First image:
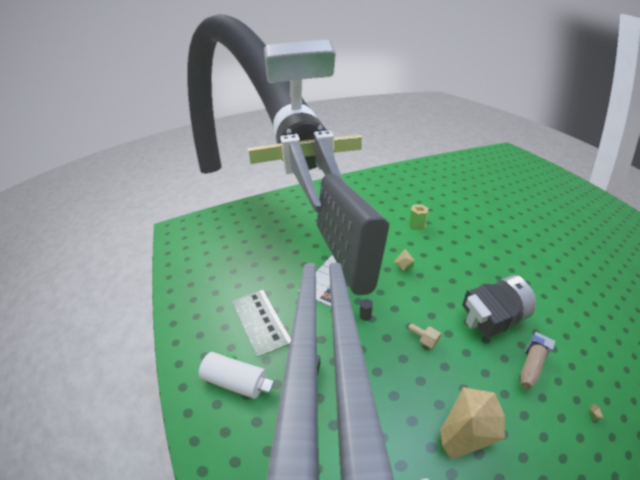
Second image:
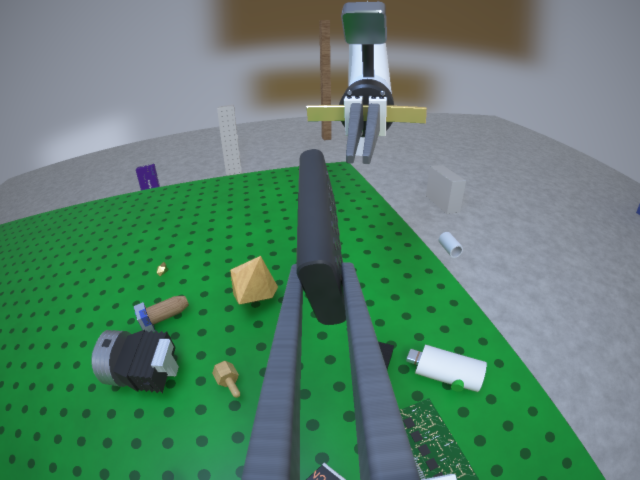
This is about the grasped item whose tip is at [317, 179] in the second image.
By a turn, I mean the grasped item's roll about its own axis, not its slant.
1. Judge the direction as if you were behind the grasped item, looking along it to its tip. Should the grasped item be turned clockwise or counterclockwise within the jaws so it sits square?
Clockwise
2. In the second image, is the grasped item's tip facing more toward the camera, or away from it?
Away
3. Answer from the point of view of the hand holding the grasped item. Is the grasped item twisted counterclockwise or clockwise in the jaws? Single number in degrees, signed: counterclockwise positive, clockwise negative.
+12
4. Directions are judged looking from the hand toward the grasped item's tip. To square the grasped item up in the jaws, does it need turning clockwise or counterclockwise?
Clockwise
